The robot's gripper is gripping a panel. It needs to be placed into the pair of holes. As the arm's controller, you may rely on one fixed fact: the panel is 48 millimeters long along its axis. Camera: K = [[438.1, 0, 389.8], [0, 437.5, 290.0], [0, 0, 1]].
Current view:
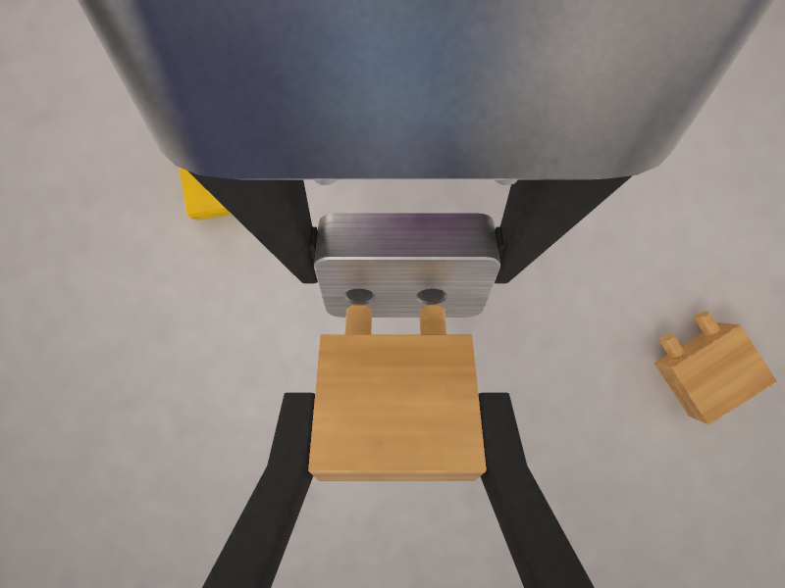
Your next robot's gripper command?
It's lined up and straight, so push it straight in.
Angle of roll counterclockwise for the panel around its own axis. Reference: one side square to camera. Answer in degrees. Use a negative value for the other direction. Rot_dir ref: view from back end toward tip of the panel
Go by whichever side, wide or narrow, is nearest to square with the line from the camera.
-0.8
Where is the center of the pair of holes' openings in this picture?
(395,296)
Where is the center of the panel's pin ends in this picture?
(395,309)
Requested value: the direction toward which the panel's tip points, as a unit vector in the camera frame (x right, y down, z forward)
[0.00, -0.86, 0.51]
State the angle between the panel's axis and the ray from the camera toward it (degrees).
61.6
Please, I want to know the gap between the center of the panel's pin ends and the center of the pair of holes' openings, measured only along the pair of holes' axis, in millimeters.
4.5
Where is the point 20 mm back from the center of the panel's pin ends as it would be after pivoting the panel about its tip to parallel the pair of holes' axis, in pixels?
(396,371)
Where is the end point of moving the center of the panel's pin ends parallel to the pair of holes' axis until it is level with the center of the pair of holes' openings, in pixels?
(395,296)
